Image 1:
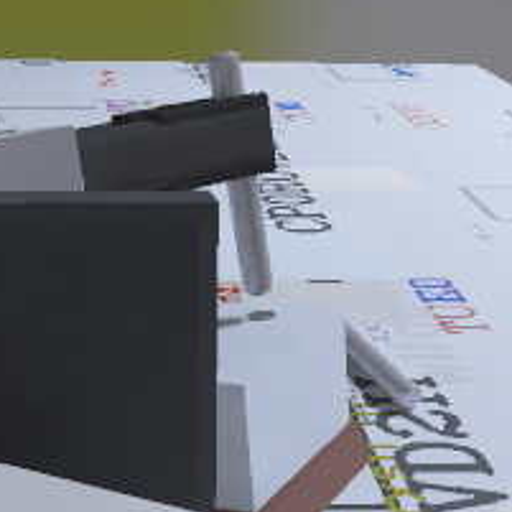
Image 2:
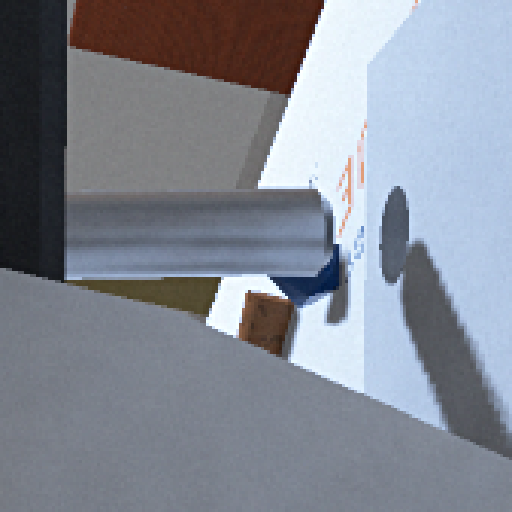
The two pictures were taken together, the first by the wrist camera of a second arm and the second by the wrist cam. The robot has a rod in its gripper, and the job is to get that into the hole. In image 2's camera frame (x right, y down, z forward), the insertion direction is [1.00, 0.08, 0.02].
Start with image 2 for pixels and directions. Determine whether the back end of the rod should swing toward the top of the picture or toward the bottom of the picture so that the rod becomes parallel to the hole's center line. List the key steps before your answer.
Tip at (327, 230)
20 mm back along its center line: (126, 234)
If it were straight, that would be at (126, 215)
The difference has a component of 19.2 px toward the bottom of the picture
At about 10.19 px/mm, that's 19.2 / 10.19 = 1.9 mm
Its back end leans asin(1.9 / 20) = 5° that way, so its tip points toward the top of the picture
So: up
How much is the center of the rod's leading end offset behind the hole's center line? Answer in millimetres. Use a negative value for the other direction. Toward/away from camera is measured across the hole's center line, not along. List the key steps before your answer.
Image 2: tip at (327, 230), hole at (393, 235)
Image 1: tip at (259, 293), hole at (259, 315)
Let g be the gap along the axis, d the offset away from image 2's camera, and s the offset downward in image 2
s ≈ 0.0 mm
In image 2 it looks 6.4 mm out along the axis: 0.96 g + 0.28 d = 6.4
In image 1 it looks 0.5 mm across the axis (right is positive): 0.65 d - 0.76 s = 0.5
Solving: g = 6.4 mm, d = 0.8 mm
So: 0.8
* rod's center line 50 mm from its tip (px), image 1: (230, 111)
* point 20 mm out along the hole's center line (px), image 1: (254, 246)
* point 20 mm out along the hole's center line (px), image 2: (191, 220)
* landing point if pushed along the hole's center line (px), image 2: (391, 235)
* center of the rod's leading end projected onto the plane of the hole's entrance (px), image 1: (261, 315)
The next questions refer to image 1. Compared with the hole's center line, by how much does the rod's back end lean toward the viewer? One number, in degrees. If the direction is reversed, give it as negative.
-3
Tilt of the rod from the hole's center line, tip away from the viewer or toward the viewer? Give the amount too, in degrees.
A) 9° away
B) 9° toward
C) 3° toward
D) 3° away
C
